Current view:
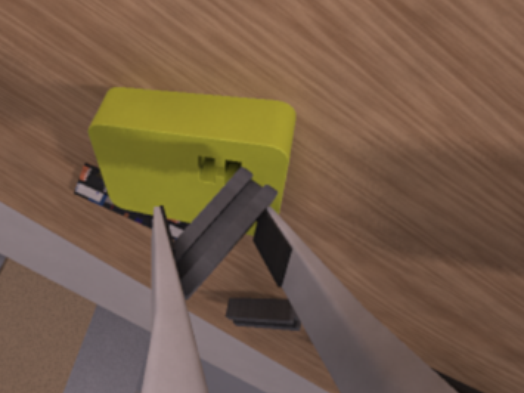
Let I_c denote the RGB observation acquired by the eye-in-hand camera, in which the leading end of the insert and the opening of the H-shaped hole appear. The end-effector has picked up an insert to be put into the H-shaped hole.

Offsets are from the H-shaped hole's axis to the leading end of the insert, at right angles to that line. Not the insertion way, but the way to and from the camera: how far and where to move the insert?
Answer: 10.2 mm farther from the camera
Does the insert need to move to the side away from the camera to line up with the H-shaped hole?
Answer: Yes
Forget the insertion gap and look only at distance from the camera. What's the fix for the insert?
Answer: Move it away from the camera.
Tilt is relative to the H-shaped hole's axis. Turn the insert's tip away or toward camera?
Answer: away
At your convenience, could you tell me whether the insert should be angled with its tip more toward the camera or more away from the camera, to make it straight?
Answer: Away
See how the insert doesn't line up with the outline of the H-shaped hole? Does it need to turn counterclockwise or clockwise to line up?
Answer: counterclockwise
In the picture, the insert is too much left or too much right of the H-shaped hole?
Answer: Too much right
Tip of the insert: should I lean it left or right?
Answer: Left.
